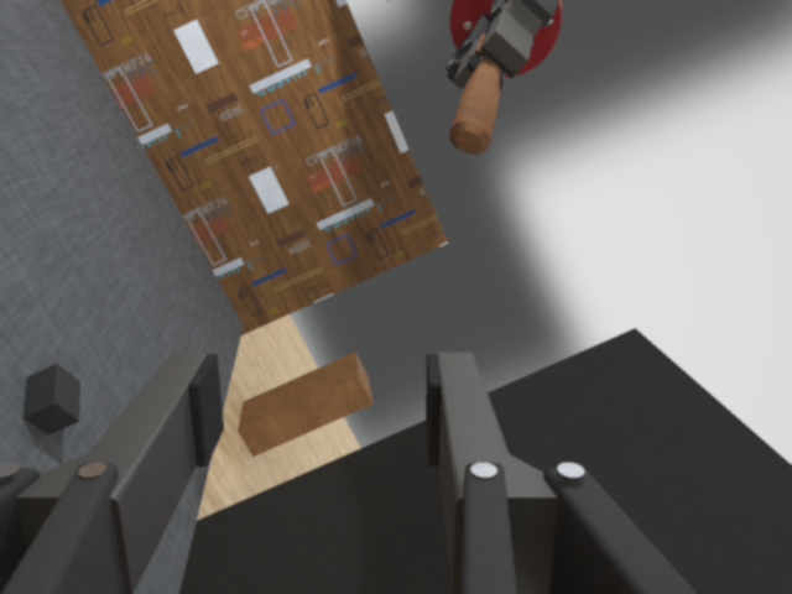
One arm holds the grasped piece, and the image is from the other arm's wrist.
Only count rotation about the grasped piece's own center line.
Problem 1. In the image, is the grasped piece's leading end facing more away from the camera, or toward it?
Toward
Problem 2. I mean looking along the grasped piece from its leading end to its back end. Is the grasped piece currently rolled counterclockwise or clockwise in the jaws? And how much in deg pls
Counterclockwise, 20°
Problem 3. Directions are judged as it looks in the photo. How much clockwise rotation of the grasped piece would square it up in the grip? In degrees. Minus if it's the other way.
20
